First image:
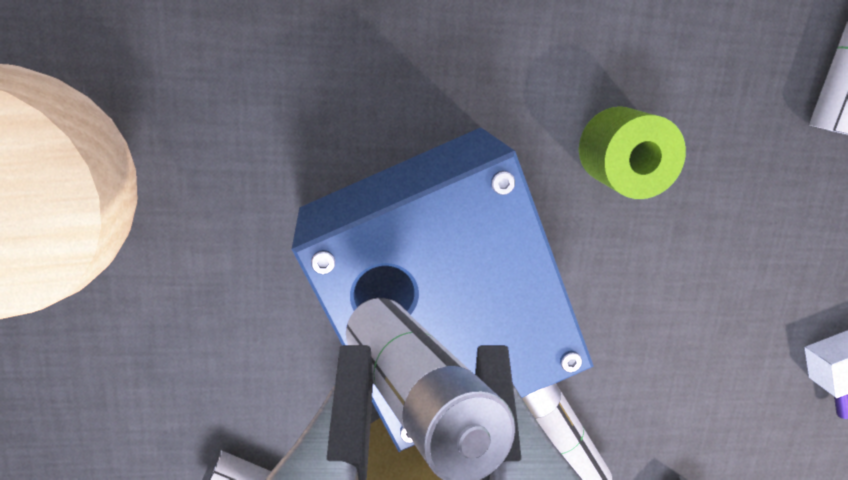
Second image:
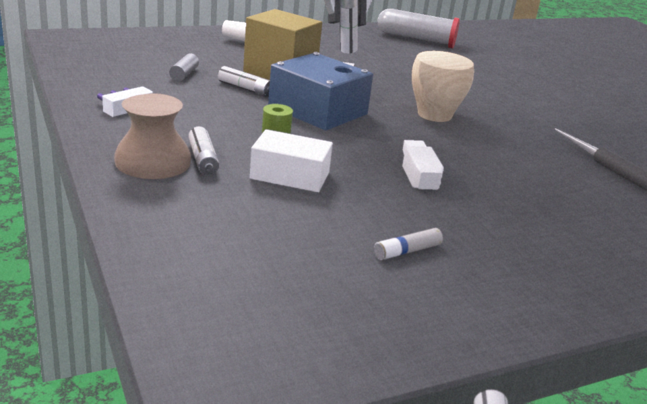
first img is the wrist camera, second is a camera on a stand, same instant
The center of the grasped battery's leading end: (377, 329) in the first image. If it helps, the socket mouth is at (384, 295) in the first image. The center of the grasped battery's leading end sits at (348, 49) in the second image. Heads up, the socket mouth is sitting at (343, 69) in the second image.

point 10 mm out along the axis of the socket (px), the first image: (388, 313)
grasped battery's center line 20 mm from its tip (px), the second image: (348, 27)
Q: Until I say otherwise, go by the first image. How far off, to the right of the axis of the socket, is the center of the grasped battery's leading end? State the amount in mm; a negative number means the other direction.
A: -2.9
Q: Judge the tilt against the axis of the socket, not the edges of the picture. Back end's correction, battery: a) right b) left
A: b
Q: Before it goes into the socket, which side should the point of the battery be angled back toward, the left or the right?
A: It should be angled back toward the right.
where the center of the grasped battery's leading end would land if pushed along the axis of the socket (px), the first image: (373, 298)
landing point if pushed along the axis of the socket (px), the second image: (346, 68)
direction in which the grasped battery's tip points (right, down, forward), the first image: [-0.34, -0.19, 0.92]
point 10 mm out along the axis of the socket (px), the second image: (345, 57)
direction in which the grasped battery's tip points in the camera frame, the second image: [0.03, 0.76, 0.65]
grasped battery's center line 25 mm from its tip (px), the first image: (415, 373)
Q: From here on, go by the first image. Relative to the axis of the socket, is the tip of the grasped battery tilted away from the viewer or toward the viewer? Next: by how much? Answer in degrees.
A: away, 5.2 deg
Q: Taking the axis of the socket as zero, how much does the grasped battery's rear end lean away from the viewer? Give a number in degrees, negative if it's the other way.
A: -5.2
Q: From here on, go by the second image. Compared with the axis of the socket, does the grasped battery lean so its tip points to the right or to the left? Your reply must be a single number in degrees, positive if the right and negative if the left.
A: 6.8
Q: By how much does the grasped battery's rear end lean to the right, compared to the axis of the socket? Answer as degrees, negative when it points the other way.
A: -6.8
